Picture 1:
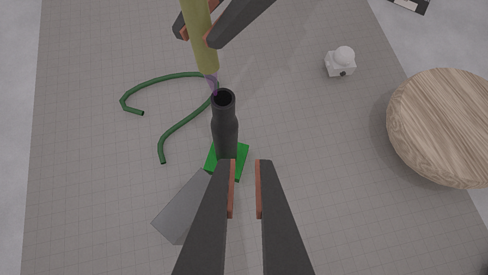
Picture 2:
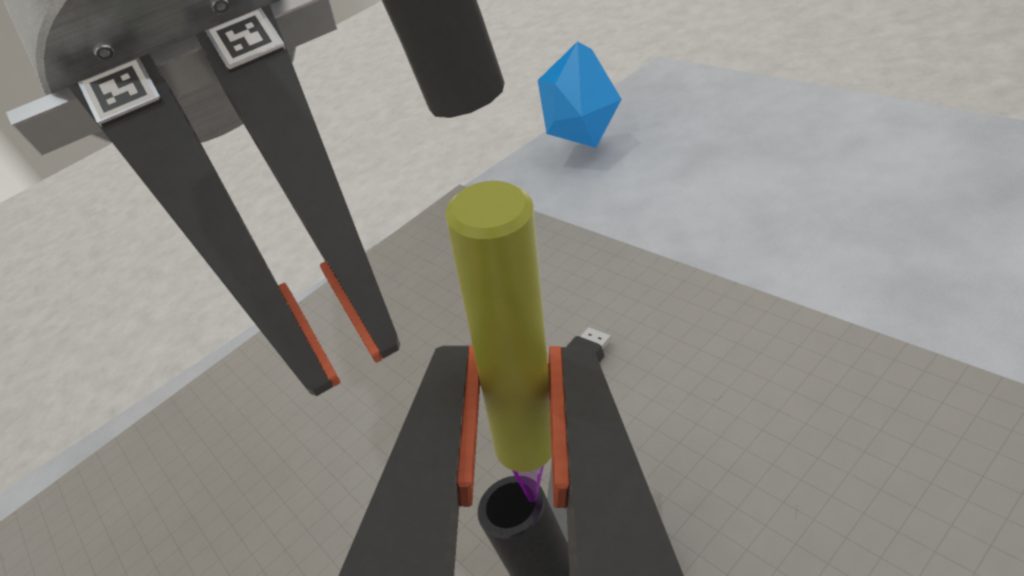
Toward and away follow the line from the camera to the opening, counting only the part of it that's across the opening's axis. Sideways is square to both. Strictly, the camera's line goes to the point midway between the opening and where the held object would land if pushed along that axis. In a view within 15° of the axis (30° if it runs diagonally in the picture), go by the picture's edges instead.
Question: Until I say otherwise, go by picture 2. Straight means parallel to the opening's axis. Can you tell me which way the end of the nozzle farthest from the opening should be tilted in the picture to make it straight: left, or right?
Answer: Left
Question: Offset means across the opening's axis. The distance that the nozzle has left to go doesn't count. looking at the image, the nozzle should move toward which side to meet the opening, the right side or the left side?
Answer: the left side
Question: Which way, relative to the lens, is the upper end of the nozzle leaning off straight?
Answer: Toward the lens
